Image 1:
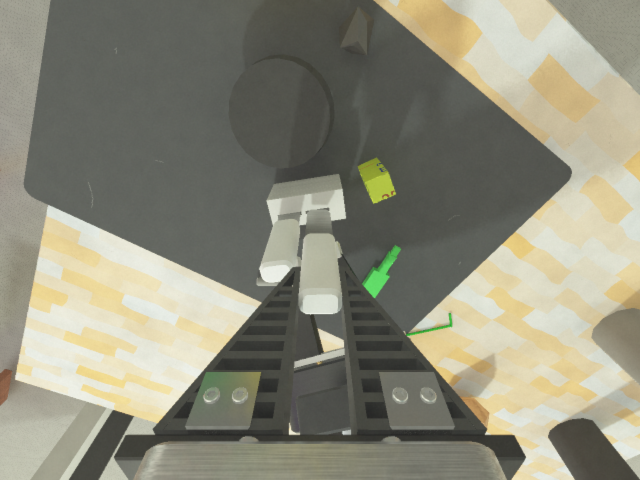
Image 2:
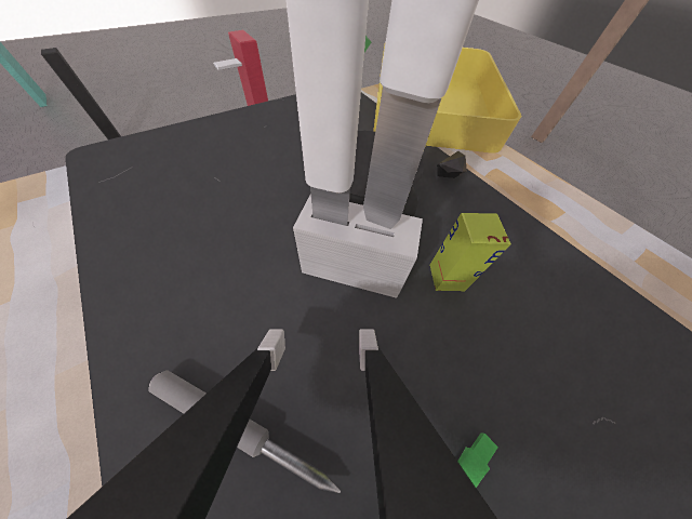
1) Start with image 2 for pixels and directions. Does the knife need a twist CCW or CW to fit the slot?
It needs a 9° twist CCW.

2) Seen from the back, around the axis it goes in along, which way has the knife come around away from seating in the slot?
Clockwise

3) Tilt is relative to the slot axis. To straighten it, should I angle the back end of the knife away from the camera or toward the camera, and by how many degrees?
Toward the camera, 2 degrees

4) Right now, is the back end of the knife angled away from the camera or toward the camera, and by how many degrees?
Away from the camera, 2 degrees

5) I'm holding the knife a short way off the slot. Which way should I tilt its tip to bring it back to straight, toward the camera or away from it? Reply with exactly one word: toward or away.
away

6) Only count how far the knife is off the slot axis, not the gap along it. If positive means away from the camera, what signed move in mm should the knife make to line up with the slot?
-1.7 mm

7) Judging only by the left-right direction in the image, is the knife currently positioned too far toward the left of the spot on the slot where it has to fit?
No

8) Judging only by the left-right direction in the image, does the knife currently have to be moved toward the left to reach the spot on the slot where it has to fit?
Yes
